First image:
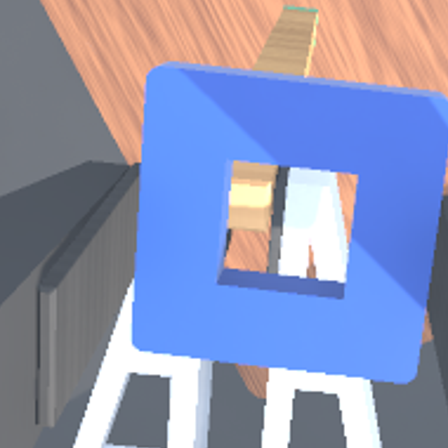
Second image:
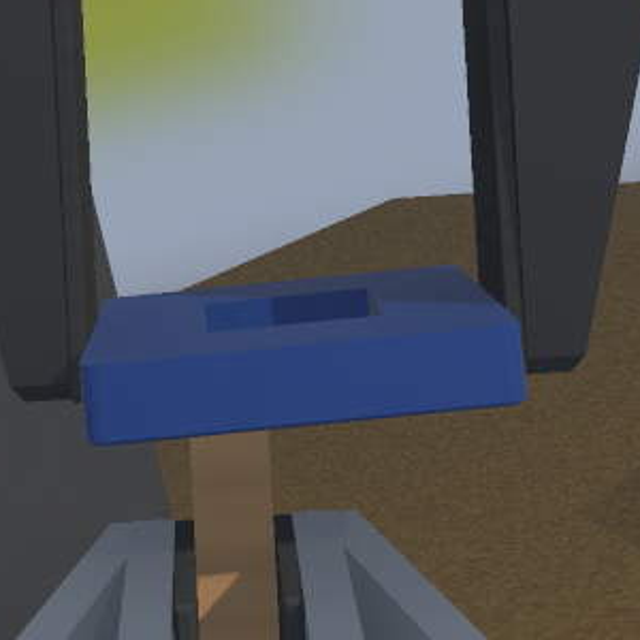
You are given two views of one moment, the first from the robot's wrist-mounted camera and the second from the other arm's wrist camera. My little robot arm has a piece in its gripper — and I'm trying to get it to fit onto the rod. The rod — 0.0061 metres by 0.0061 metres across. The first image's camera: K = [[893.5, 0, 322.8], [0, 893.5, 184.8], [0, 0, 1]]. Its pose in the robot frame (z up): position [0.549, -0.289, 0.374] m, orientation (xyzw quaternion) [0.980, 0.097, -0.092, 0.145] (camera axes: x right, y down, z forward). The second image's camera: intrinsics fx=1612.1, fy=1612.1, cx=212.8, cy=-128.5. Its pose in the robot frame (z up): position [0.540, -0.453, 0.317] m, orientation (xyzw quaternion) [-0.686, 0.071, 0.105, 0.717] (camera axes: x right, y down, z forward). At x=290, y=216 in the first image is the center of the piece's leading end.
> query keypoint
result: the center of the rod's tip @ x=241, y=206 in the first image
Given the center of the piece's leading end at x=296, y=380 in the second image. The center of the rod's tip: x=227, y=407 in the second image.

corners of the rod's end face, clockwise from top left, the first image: x=221, y=182, x=266, y=187, x=262, y=229, x=217, y=225
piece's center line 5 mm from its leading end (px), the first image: x=286, y=229
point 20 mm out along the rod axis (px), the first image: x=219, y=277
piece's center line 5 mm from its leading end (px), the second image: x=290, y=316
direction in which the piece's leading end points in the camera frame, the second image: [0.10, 0.99, -0.11]
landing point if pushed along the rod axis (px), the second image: x=297, y=403
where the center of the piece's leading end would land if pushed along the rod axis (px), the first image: x=291, y=210
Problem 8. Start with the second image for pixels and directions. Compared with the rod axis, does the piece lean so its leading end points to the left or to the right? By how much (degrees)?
right, 2.5°
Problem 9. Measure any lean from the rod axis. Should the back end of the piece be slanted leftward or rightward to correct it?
It should be slanted rightward.
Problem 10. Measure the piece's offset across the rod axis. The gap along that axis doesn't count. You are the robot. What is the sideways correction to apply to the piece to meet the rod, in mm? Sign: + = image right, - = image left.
-5.6 mm
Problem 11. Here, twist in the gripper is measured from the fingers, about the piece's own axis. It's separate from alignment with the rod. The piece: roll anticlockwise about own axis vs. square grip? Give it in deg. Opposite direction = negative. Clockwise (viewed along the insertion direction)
-0.1
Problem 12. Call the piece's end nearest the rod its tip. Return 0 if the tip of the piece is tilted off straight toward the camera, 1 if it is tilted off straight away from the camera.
0
